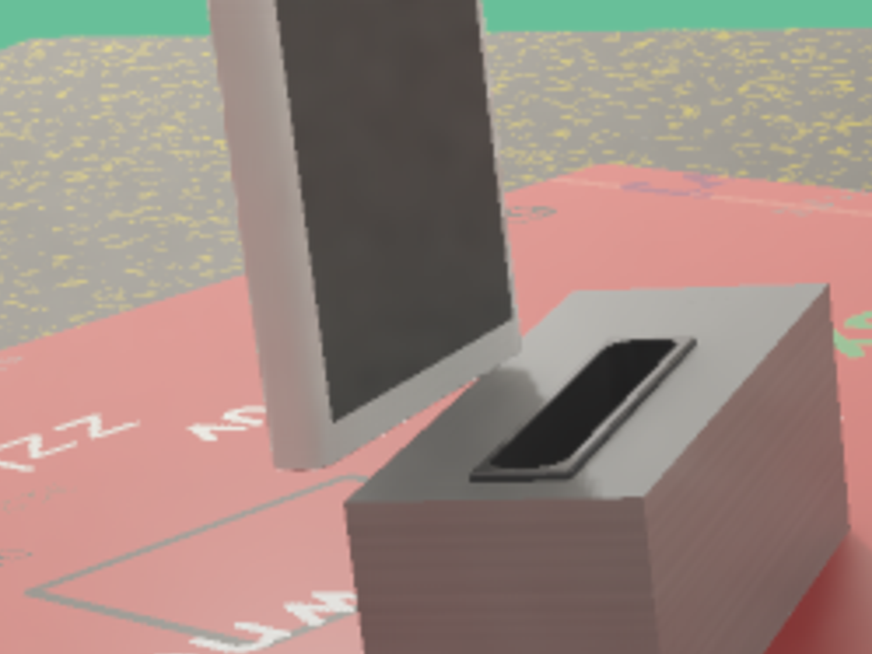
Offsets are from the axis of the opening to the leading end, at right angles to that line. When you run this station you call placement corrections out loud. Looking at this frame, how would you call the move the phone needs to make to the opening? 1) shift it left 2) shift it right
2

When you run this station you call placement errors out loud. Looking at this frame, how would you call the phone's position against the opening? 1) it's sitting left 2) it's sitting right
1

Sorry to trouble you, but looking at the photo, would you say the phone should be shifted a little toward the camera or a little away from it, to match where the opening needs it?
toward
